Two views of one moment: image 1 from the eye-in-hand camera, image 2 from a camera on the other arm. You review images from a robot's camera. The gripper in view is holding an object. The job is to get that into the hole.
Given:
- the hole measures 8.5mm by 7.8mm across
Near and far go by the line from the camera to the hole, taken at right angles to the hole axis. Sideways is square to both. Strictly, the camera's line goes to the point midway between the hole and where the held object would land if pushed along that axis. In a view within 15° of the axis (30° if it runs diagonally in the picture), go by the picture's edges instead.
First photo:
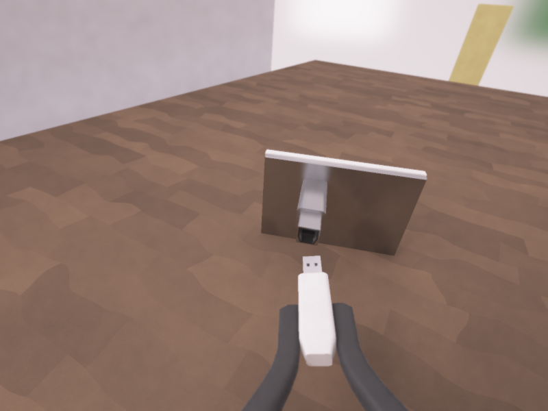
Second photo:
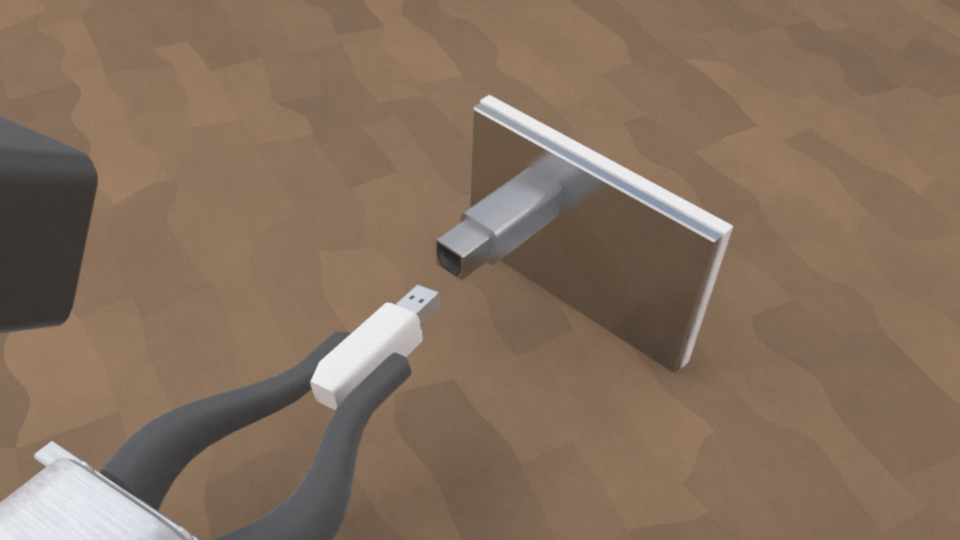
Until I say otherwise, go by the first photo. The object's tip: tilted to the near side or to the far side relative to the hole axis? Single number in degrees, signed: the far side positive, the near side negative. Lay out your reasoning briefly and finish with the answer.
If it were straight, the object would be seen about 45° from end-on
It's seen about 44° from end-on
Its rear end leans 45 - 44 = 1° to the near side, so its tip points to the far side
Answer: +1
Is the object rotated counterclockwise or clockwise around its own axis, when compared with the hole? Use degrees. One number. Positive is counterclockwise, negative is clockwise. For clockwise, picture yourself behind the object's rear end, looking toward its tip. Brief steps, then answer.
Across its tip, its midline runs from (303, 262) to (320, 261)
Matched to the hole, that would run from (303, 260) to (320, 262)
So it's rolled about 12° counterclockwise
Answer: +12
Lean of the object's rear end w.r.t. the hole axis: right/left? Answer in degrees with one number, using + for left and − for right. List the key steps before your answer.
Tip at (311, 261)
30 mm back along its center line: (316, 317)
If it were straight, that would be at (306, 317)
The difference has a component of 9.8 px right
At about 2.65 px/mm, that's 9.8 / 2.65 = 3.7 mm
Its rear end leans asin(3.7 / 30) = 7° that way, so its tip points left
Answer: -7
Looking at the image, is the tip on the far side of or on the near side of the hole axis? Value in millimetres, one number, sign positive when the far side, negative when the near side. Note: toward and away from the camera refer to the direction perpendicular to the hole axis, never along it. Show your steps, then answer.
The first photo: tip at (311, 261), hole at (307, 236)
The second photo: tip at (430, 297), hole at (449, 260)
Let g be the gap along the axis, d the offset away from the first photo's camera, and s the offset to the right in the first photo
s ≈ 3.3 mm
In the first photo it looks 11.4 mm out along the axis: 0.65 g + 0.76 d - 0.01 s = 11.4
In the second photo it looks 5.7 mm across the axis (down is positive): 0.61 d + 0.79 s = 5.7
Solving: g = 11.7 mm, d = 5.1 mm
Answer: +5.1
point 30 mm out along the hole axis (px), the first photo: (301, 283)
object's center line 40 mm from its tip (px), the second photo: (340, 381)
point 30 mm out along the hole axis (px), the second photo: (376, 313)
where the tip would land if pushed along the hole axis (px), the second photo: (457, 277)
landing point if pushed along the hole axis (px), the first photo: (313, 244)
